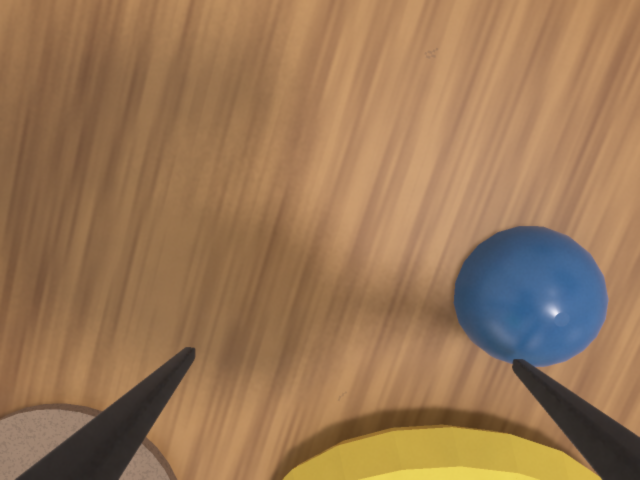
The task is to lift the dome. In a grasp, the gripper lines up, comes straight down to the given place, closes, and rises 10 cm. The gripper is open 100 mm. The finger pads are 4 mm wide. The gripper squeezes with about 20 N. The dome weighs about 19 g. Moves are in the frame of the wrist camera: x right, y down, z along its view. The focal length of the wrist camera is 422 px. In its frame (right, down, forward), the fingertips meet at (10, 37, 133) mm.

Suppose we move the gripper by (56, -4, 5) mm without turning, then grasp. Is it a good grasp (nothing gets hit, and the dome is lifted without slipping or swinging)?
No.

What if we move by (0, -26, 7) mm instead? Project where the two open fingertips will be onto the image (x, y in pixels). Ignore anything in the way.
(201, 268) and (503, 278)

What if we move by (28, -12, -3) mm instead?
(283, 315) and (609, 326)

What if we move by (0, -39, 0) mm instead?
(195, 229) and (512, 239)

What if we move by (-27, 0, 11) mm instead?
(126, 344) and (418, 354)
